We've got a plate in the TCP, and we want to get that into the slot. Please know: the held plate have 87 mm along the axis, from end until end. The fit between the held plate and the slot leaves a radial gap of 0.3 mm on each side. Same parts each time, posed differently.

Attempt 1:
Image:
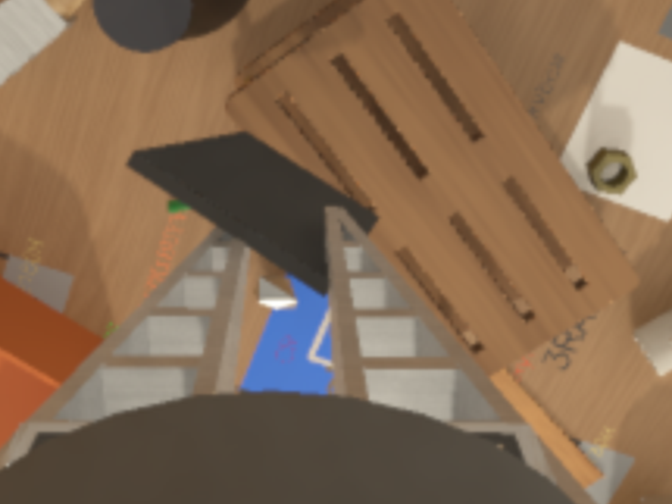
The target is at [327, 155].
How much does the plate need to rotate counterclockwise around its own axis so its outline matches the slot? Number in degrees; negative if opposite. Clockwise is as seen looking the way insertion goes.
-23

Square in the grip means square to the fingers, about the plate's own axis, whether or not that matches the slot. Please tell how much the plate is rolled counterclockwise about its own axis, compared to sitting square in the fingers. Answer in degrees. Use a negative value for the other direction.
-31

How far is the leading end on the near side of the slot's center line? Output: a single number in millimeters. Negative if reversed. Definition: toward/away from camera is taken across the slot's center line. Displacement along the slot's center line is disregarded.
-1.5

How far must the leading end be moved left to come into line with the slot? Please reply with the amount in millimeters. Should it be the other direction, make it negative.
-6.0

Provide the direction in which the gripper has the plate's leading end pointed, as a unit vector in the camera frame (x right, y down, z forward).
[0.19, -0.07, 0.98]

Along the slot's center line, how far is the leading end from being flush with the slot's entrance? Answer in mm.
Hard to tell from this far: probably 0 to 20 mm. A closer look would help.

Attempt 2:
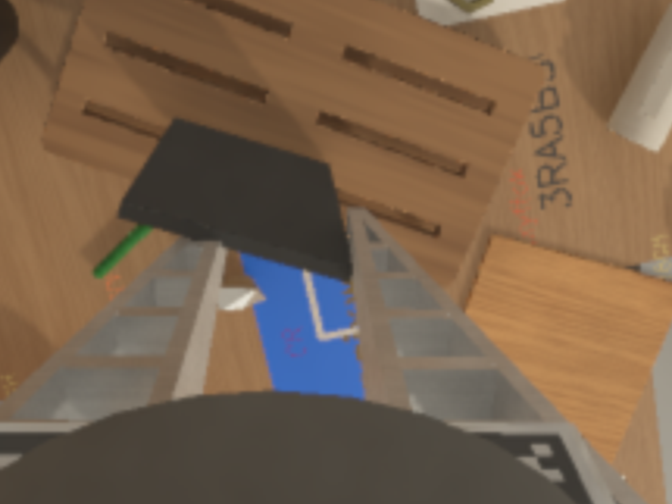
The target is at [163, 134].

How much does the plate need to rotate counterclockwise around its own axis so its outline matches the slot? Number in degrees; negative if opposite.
-3

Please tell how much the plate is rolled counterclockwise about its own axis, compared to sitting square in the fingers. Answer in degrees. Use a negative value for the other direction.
-17

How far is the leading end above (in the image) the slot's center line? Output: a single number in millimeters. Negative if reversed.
-3.6

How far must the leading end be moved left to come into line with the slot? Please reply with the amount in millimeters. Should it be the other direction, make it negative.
27.8

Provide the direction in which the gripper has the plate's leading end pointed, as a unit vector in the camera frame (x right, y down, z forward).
[-0.05, -0.24, 0.97]

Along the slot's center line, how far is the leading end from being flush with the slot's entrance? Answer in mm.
Hard to tell from this far: probably 0 to 5 mm. A closer look would help.

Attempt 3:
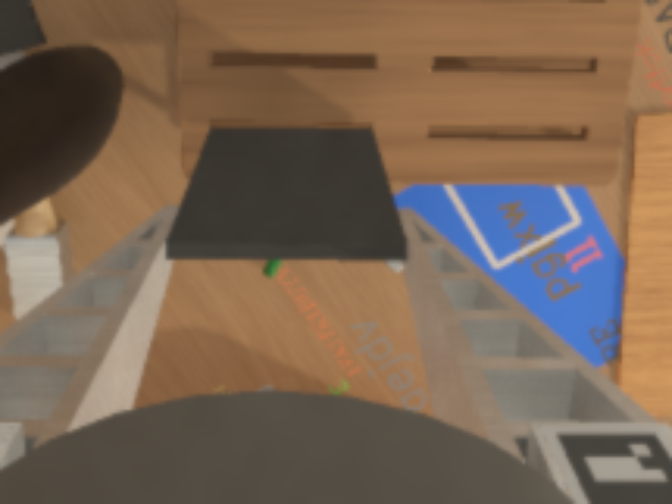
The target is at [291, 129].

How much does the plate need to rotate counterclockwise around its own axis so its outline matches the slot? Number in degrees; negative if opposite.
0

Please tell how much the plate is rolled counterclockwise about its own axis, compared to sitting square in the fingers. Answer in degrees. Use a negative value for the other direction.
0

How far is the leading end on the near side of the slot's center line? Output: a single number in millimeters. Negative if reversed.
0.0

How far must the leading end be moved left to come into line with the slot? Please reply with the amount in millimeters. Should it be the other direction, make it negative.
0.0

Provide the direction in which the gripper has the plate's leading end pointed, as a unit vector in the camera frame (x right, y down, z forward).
[-0.02, -0.31, 0.95]

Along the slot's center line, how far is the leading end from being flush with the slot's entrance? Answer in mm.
Hard to tell from this far: probably 0 to 7 mm. A closer look would help.

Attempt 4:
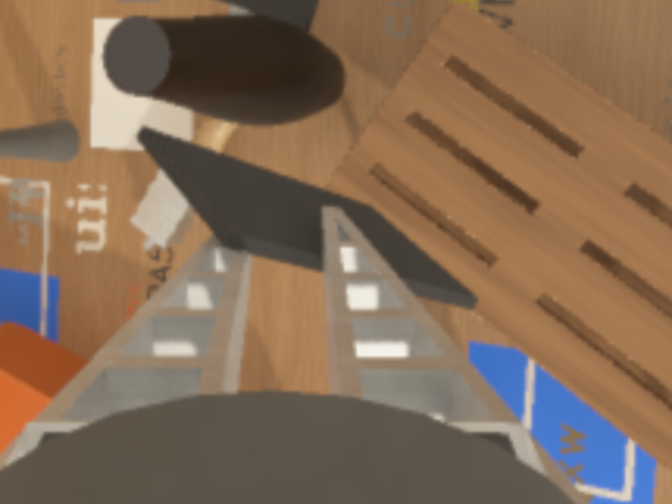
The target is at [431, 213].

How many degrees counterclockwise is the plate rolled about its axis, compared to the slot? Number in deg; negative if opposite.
6

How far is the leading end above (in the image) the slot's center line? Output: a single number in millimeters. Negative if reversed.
-8.1

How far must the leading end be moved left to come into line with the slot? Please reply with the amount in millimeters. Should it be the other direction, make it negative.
4.1

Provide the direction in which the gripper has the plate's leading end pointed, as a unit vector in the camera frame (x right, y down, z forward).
[0.70, 0.28, 0.66]

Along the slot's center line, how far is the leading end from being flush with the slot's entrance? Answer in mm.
Hard to tell when looking along the axis: probably 9 to 37 mm. A side view would help.

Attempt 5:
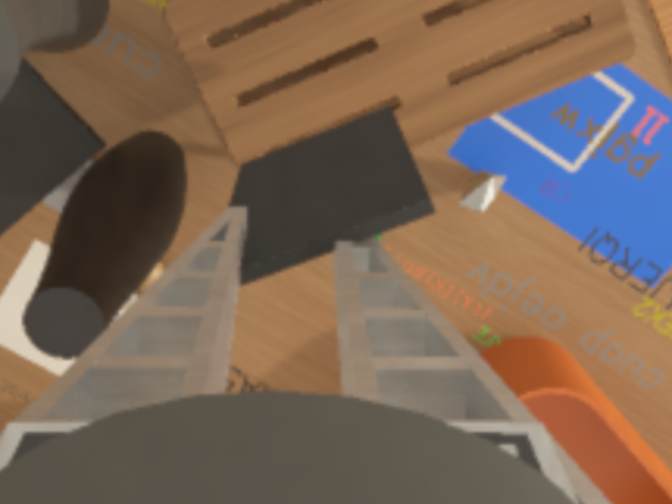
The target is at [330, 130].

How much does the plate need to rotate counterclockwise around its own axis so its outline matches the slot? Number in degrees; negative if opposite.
1

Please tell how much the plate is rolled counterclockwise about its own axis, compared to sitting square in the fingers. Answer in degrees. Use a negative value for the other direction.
23

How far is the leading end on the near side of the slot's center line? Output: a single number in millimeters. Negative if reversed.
5.0

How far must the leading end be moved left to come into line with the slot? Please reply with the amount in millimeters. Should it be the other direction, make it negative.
-4.8

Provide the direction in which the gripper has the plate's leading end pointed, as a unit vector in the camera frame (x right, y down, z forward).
[-0.01, -0.28, 0.96]

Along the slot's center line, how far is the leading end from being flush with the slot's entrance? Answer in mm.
Hard to tell from this far: probably 0 to 29 mm. A closer look would help.

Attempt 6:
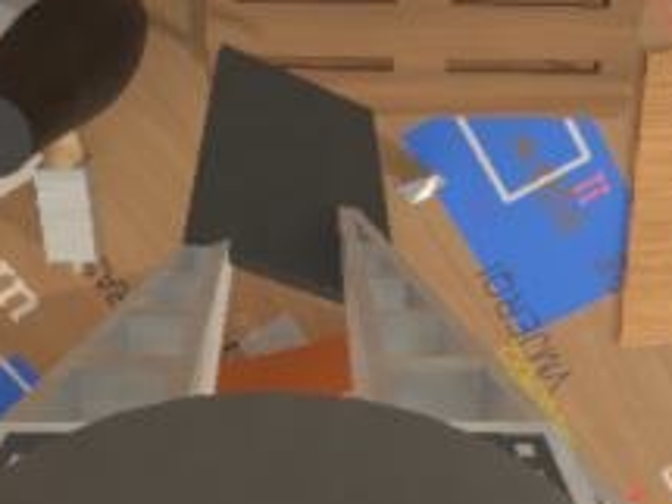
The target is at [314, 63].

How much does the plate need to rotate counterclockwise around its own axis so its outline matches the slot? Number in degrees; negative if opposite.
26

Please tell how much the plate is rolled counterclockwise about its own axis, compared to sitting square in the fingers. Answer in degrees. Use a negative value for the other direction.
-26

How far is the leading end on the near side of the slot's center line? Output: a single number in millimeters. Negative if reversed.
0.2

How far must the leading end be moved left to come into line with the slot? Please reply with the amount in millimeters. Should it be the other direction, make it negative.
-5.5

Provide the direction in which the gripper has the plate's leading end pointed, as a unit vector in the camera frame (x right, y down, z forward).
[-0.02, -0.57, 0.82]

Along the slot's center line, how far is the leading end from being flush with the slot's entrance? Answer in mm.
Hard to tell from this far: probably 0 to 25 mm. A closer look would help.

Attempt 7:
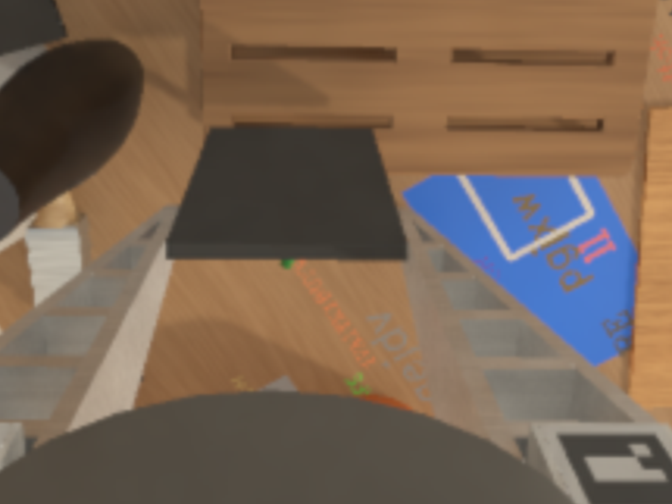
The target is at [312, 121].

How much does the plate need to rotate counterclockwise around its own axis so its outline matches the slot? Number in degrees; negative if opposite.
0

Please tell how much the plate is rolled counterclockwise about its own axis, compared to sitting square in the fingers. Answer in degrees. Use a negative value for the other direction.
0

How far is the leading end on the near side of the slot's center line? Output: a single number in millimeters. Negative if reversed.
-1.5

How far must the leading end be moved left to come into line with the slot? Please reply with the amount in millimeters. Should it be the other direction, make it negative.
-6.7

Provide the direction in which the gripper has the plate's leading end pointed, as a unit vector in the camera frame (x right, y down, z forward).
[-0.02, -0.31, 0.95]

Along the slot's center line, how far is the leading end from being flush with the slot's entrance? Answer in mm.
Hard to tell from this far: probably 0 to 11 mm. A closer look would help.

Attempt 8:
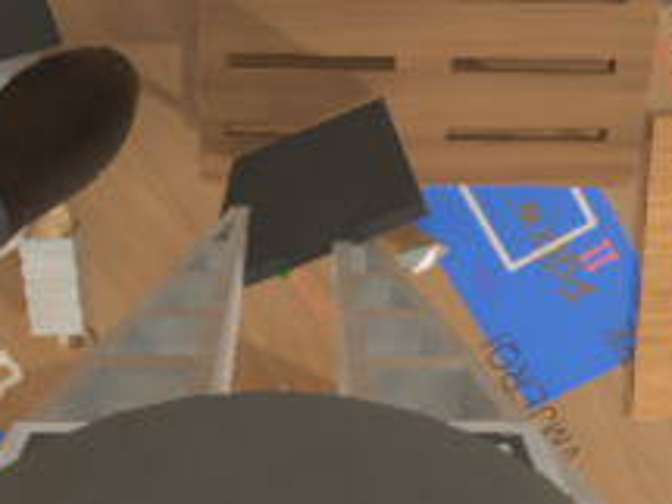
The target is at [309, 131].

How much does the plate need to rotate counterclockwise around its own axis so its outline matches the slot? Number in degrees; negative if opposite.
-24

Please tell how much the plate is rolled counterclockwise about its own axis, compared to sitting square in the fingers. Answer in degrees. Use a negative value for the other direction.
24

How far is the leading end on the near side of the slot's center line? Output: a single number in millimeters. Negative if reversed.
0.2

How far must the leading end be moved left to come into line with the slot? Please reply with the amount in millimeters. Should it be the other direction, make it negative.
-0.1

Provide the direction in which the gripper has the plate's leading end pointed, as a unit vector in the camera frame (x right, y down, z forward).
[-0.02, -0.31, 0.95]

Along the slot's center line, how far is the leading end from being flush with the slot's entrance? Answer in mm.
Hard to tell from this far: probably 0 to 6 mm. A closer look would help.
